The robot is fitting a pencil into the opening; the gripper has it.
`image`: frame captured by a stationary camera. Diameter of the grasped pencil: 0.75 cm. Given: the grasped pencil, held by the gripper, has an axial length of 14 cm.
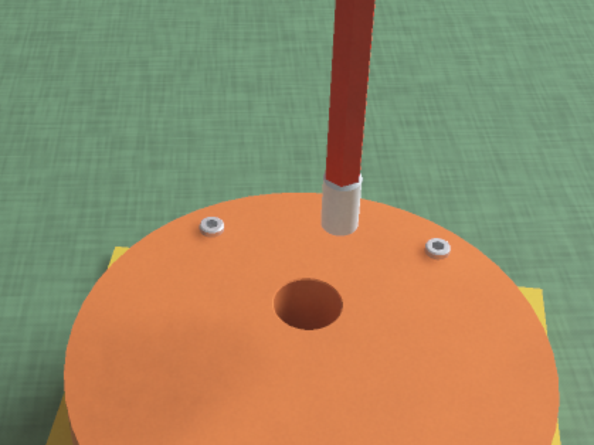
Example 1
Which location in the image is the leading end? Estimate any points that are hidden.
[339, 226]
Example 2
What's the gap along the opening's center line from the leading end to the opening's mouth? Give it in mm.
25.9 mm
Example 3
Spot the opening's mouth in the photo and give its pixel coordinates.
[307, 303]
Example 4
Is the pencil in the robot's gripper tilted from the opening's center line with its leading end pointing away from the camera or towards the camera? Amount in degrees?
2° away
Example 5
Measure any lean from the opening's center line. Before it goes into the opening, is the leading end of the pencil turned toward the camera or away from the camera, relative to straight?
away
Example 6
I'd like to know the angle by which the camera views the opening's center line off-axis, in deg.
43
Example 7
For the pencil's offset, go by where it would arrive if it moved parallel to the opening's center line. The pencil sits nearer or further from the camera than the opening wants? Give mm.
Nearer, 2.9 mm.
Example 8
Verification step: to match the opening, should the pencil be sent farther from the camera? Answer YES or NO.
YES
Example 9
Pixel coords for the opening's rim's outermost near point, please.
[305, 328]
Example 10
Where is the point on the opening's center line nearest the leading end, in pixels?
[312, 214]
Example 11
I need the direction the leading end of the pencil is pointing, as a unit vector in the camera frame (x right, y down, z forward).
[0.00, 0.76, 0.65]
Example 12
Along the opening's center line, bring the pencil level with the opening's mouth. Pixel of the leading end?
[331, 315]
